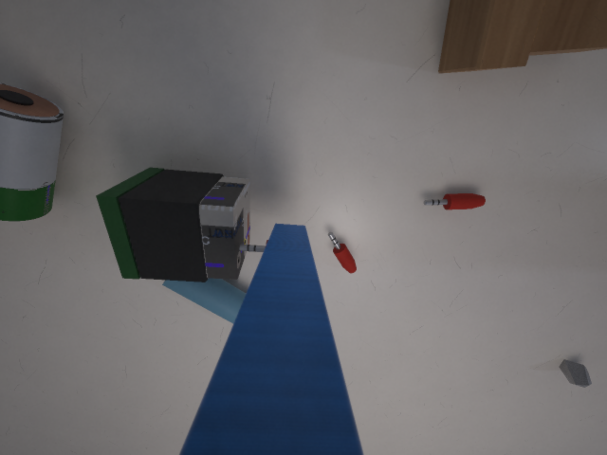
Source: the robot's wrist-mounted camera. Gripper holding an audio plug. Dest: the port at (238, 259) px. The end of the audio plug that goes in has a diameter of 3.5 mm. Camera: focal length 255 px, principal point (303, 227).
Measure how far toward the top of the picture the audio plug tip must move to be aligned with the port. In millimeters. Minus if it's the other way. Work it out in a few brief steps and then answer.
Tip at (239, 247), port at (238, 259)
Gap along the axis ≈ 1.1 mm
Pushed straight in, it lands at (237, 247)
Its miss has a component of 12.4 px toward the top of the picture
Scale that way ≈ 1.89 px/mm
Offset = 12.4 / 1.89 = 6.6 mm
Answer: -6.6
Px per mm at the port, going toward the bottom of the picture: 1.8
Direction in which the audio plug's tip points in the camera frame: [-1.00, -0.07, -0.05]
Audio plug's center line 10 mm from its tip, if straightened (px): (258, 248)
